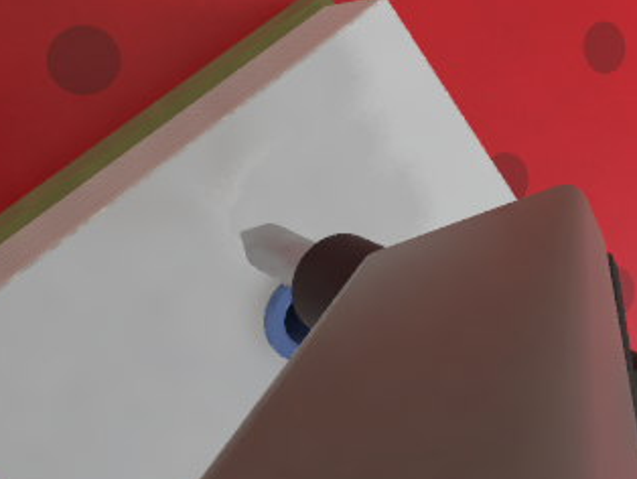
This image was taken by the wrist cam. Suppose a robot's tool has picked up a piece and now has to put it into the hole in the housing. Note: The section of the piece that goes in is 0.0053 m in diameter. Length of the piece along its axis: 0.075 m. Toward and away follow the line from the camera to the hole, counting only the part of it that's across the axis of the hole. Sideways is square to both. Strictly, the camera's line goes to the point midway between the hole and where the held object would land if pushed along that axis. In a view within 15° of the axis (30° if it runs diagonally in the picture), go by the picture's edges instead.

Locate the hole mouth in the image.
[311, 319]

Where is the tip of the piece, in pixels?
[243, 233]

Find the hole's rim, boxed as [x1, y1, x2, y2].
[285, 291, 337, 346]

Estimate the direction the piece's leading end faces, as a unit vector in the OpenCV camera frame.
[-0.57, -0.04, 0.82]

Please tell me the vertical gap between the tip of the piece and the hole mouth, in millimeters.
1

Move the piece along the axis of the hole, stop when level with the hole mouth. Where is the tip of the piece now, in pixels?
[239, 232]

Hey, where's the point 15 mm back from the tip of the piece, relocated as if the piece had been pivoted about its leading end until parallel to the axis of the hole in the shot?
[287, 249]

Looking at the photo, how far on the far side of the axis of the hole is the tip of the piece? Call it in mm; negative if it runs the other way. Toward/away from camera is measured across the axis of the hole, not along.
-13

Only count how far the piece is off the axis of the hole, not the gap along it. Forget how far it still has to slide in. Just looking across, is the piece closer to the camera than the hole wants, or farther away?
closer

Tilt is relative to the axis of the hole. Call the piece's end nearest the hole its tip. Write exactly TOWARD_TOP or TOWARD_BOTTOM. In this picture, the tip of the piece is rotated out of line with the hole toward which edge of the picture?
TOWARD_TOP

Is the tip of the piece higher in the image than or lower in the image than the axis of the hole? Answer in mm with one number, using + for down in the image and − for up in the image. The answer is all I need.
-6

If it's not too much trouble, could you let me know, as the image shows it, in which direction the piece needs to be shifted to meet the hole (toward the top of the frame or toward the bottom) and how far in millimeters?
Toward the bottom of the frame, 6 mm

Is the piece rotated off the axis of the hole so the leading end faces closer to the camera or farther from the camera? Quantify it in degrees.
4° closer

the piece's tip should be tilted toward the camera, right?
no

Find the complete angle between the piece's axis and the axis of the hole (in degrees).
5
